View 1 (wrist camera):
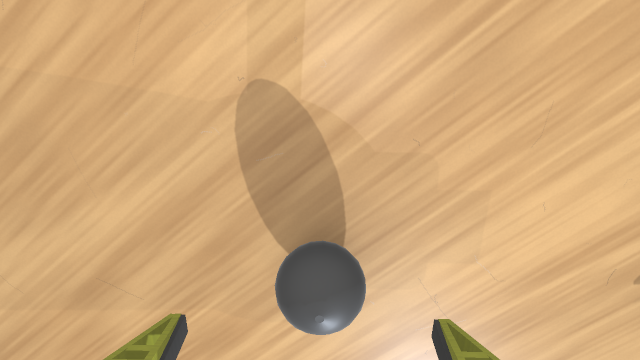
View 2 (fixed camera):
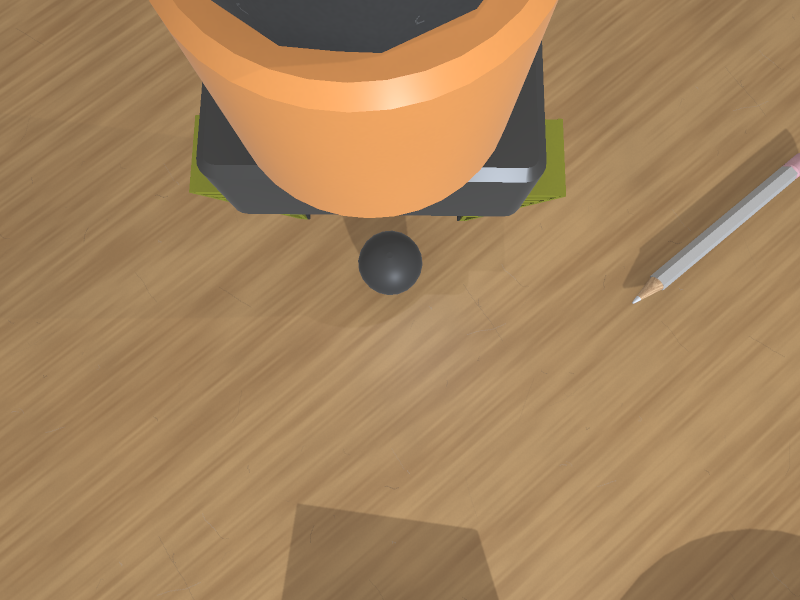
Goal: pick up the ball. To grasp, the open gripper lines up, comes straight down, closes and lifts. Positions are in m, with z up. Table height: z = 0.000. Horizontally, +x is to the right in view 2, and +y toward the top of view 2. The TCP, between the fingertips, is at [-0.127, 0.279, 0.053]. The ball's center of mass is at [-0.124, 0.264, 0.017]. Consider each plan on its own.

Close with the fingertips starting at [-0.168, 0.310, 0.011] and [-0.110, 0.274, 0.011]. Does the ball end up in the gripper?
No.

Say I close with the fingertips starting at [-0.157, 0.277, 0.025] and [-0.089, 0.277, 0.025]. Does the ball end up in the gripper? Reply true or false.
false

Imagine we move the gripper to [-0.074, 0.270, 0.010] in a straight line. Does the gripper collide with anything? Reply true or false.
true

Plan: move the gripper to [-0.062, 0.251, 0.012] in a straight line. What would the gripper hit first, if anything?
The ball
